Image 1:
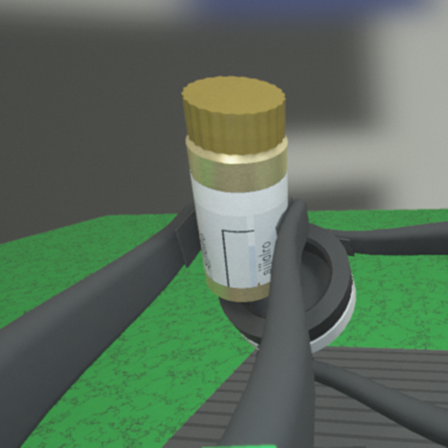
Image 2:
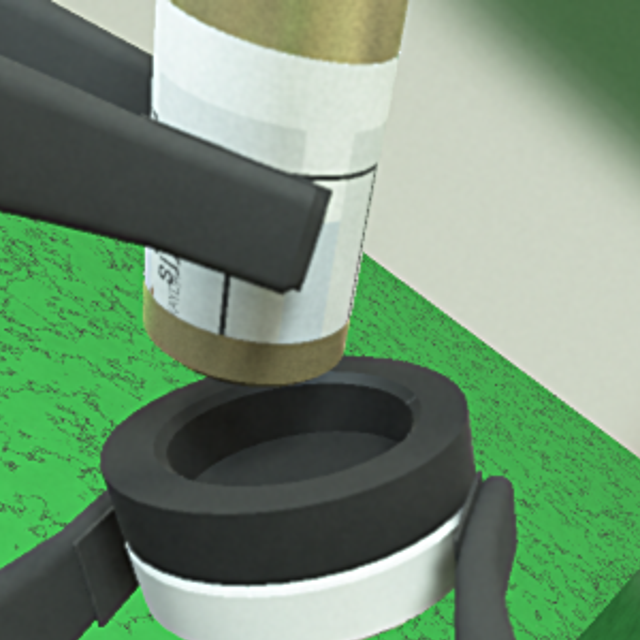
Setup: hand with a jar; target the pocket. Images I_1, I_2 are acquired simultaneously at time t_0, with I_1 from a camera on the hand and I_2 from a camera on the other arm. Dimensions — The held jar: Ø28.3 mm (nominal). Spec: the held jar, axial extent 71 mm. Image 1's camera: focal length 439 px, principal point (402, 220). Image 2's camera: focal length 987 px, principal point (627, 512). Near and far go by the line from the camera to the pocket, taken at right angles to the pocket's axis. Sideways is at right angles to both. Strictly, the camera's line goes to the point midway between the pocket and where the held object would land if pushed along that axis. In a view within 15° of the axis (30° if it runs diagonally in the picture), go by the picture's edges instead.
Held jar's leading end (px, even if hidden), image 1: (247, 277)
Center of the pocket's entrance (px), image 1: (284, 274)
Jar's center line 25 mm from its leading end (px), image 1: (244, 224)
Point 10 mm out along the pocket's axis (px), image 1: (278, 262)
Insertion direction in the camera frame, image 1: [0.01, 0.57, 0.82]
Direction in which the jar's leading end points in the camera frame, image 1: [-0.16, 0.80, 0.59]
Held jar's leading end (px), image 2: (246, 341)
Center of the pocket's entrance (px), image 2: (291, 422)
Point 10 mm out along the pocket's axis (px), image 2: (277, 359)
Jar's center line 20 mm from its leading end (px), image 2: (260, 219)
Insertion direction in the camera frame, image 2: [0.02, 0.86, 0.52]
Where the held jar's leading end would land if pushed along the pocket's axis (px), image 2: (259, 397)
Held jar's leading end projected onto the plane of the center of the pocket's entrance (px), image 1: (255, 288)
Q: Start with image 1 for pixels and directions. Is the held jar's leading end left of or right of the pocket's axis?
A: Left
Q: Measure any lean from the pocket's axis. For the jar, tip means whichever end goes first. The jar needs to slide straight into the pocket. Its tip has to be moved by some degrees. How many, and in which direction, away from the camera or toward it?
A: 10 degrees, away from the camera.
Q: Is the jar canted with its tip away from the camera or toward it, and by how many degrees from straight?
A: Tip toward the camera, 10°
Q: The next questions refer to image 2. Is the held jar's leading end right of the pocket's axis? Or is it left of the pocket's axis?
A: Left
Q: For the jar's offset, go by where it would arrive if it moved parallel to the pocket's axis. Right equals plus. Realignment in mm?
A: 3.7 mm
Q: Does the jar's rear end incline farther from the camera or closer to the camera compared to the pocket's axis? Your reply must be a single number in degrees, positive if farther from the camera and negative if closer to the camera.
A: -14
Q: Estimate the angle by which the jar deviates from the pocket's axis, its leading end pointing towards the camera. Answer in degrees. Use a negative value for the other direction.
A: -14
